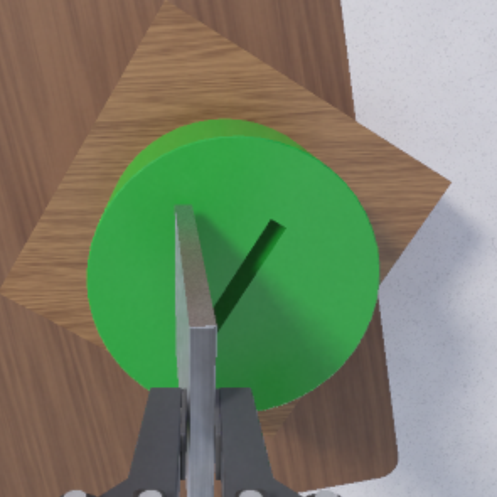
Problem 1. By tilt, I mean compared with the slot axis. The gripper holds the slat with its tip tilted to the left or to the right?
The tip is tilted to the left.
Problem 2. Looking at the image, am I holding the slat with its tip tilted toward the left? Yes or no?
Yes
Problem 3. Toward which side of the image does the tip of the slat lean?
Left
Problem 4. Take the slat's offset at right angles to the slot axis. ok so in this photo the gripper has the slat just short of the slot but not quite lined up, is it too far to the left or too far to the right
too far to the left
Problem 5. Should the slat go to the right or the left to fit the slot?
It should go to the right.
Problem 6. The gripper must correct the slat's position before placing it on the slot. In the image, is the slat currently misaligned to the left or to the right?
To the left
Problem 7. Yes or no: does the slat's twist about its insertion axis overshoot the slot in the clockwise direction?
No
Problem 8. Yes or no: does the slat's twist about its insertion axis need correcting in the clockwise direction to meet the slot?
Yes
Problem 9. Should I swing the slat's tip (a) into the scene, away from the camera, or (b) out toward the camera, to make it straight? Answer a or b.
a
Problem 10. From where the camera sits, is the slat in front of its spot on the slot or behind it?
in front
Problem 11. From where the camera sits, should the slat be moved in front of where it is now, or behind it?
behind
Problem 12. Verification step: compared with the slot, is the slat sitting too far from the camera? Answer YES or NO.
NO
